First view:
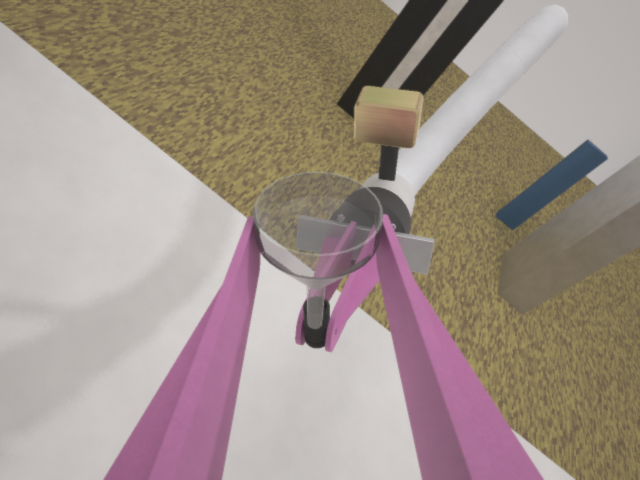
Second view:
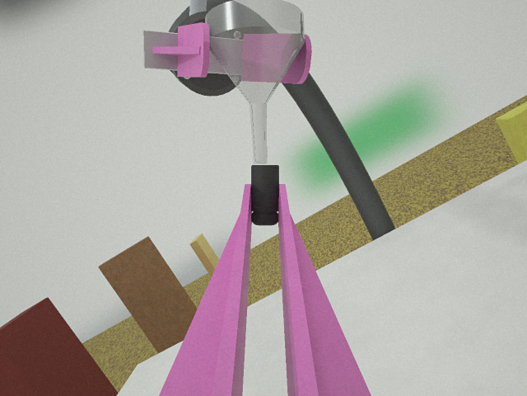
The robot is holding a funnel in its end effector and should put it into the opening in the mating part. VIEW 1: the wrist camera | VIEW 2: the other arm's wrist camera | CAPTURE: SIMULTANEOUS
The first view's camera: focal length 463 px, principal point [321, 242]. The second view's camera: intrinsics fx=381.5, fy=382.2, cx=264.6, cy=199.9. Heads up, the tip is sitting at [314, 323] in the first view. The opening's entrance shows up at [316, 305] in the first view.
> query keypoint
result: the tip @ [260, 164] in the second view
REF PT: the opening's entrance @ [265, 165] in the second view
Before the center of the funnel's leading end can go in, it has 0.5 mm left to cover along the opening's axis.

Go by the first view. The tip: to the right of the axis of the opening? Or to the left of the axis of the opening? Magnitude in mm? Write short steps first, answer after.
Tip at [314, 323], opening at [316, 305]
Gap along the axis ≈ 0.5 mm
Pushed straight in, it lands at [314, 323]
Its miss has a component of 2.1 px to the left
Scale that way ≈ 2.43 px/mm
Offset = 2.1 / 2.43 = 0.9 mm
So: Left, 0.9 mm

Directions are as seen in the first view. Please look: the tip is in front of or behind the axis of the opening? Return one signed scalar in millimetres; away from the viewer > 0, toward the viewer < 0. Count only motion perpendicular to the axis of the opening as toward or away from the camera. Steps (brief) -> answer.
The first view: tip at [314, 323], opening at [316, 305]
The second view: tip at [260, 164], opening at [265, 165]
Let g be the gap along the axis, d the offset away from the first view's camera, and s the offset to the right in the first view
s ≈ -0.9 mm
In the first view it looks -6.9 mm out along the axis: 0.63 g + 0.77 d = -6.9
In the second view it looks 0.4 mm out along the axis: 1.0 g + 0.01 d = 0.4
Solving: g = 0.5 mm, d = -9.4 mm
So: -9.4
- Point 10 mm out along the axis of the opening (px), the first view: [316, 289]
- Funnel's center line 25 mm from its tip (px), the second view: [258, 104]
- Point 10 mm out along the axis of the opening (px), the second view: [265, 140]
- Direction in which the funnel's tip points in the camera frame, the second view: [0.04, 1.00, 0.08]
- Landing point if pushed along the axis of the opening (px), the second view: [260, 165]

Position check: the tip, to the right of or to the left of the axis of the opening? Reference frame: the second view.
Left

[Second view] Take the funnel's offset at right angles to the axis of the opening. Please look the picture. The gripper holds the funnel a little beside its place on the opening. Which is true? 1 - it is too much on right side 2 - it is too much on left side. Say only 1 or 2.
2

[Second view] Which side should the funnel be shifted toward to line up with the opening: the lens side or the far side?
the lens side
